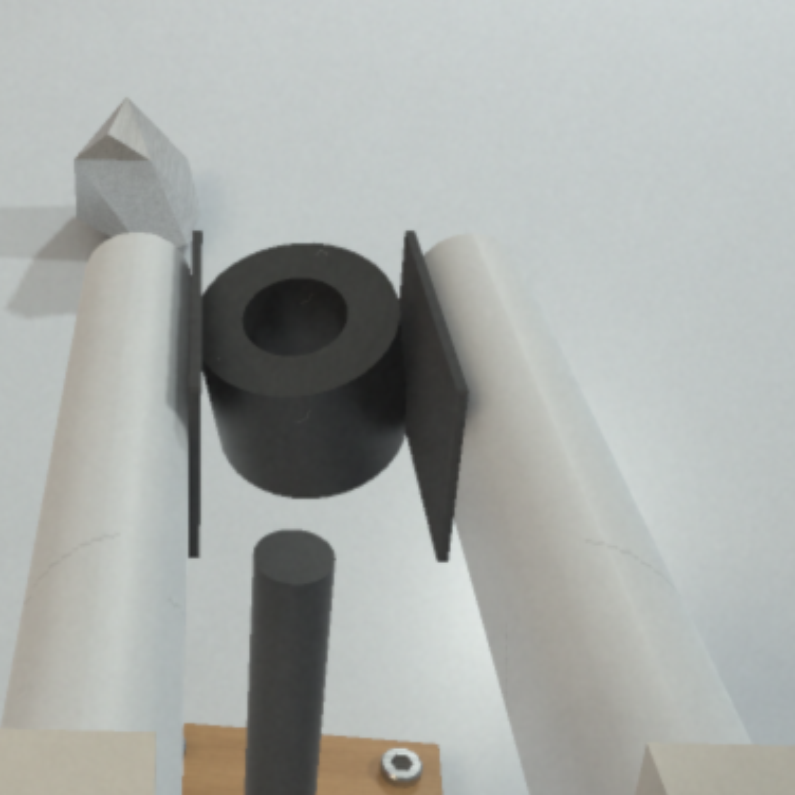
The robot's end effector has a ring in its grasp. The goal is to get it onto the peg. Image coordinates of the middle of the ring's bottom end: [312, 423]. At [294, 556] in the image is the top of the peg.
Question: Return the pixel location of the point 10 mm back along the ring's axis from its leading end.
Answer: [300, 350]
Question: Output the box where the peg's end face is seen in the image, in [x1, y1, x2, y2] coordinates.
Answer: [253, 529, 335, 584]
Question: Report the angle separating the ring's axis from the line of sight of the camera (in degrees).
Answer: 37.9°
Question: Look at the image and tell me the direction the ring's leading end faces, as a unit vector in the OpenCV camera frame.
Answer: [0.20, 0.64, 0.74]
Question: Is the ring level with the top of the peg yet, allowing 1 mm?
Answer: No
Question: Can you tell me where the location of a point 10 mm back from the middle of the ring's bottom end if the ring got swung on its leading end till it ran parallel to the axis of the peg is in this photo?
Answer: [318, 328]
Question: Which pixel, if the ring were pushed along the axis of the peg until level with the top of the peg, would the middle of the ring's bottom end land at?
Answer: [304, 547]
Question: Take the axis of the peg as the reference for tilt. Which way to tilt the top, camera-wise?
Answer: Away from the camera.
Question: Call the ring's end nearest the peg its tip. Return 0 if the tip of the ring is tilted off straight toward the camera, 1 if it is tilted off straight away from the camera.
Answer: 1
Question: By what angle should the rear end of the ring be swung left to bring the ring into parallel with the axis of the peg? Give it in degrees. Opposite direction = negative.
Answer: -7.9
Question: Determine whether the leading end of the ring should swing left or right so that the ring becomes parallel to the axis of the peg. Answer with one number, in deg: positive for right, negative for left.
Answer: -7.9
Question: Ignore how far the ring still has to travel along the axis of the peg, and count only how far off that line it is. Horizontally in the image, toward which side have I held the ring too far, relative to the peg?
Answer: The right.
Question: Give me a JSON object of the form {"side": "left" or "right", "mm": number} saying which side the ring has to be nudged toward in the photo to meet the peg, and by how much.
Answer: {"side": "left", "mm": 0.9}
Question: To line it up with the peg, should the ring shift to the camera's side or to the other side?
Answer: the camera's side
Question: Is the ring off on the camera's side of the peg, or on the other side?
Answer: the other side
